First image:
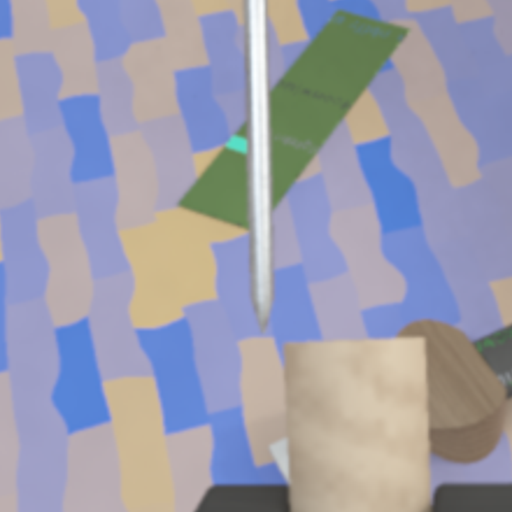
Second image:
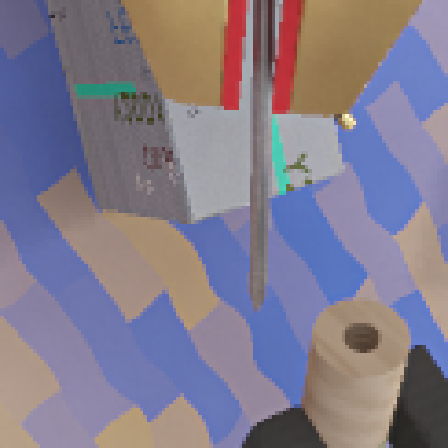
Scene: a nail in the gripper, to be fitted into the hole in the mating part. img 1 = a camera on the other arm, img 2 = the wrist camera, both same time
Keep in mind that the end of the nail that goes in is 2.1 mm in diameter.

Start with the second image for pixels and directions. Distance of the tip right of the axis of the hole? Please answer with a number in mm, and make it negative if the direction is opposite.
-12.6
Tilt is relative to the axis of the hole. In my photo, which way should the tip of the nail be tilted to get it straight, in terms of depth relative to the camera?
Away from the camera
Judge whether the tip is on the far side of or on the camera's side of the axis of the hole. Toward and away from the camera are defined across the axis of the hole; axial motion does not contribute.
far side
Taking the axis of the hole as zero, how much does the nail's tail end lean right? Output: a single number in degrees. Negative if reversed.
-4
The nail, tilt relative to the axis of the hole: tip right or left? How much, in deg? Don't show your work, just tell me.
4 deg right
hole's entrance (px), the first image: [354, 340]
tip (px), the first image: [263, 333]
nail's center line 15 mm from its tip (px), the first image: [259, 166]
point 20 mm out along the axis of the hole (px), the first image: [343, 92]
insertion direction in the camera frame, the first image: [0.04, 1.00, 0.06]
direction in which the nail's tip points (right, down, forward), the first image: [0.03, 1.00, -0.05]
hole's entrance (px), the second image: [361, 337]
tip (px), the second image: [257, 311]
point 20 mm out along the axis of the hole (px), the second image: [385, 222]
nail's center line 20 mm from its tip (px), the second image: [260, 182]
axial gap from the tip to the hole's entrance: 0.8 mm
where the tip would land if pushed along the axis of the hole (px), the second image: [256, 316]
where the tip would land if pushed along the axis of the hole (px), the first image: [263, 342]
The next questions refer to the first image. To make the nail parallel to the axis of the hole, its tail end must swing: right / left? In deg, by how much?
1 deg left
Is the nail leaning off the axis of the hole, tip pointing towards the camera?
yes
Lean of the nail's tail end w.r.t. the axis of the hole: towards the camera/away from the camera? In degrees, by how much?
6 deg away
